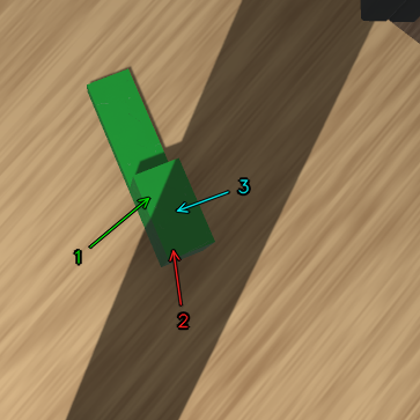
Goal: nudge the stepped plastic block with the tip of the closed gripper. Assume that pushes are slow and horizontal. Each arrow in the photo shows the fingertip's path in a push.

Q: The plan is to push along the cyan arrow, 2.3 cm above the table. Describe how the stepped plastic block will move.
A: It slides, and turns clockwise by about 15° (seen from above).
